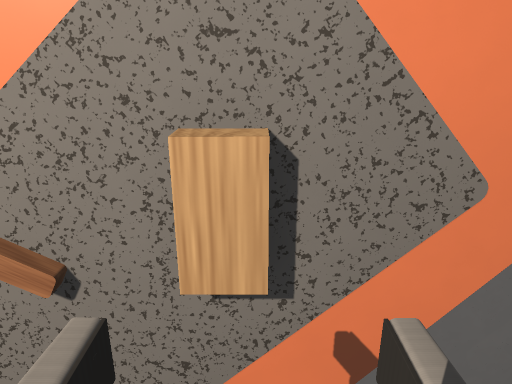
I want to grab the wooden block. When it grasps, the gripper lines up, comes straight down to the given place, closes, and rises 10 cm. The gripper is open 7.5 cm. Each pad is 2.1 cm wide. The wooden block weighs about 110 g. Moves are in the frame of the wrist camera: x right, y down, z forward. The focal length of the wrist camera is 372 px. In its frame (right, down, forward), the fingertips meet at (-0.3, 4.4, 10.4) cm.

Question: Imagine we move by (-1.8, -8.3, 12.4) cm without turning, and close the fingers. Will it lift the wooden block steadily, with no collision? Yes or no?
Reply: Yes
